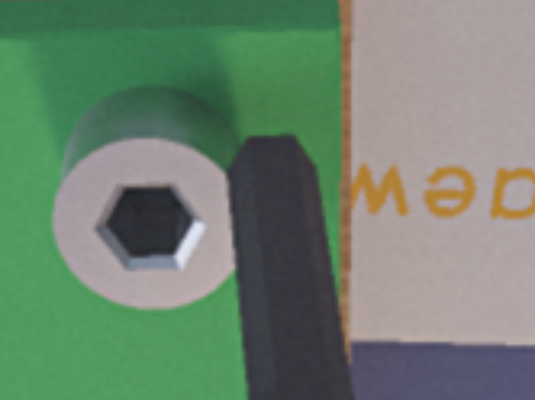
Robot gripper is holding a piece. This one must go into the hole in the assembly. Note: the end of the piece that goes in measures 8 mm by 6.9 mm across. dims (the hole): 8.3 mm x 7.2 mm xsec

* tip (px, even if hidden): (270, 165)
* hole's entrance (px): (149, 227)
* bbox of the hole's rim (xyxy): [106, 190, 192, 262]
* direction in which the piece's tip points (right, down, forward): [-0.07, -0.75, 0.65]
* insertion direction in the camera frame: [0.00, -0.66, 0.75]
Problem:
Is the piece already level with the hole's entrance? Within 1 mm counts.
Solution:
yes
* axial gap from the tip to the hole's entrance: 0.7 mm
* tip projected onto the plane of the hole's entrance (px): (270, 162)
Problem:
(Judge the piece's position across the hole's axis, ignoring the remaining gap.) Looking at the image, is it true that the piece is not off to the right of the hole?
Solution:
No
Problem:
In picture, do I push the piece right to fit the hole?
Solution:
No
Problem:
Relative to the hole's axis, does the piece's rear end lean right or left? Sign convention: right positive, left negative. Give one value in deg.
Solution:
5
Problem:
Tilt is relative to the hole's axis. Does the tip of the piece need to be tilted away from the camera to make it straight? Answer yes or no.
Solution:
yes
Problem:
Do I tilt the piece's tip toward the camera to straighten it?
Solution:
No.
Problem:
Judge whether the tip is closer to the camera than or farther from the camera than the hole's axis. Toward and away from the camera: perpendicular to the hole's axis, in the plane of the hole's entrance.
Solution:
closer
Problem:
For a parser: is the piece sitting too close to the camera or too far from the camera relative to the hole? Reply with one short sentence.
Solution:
It is too close to the camera.
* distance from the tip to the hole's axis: 12.7 mm
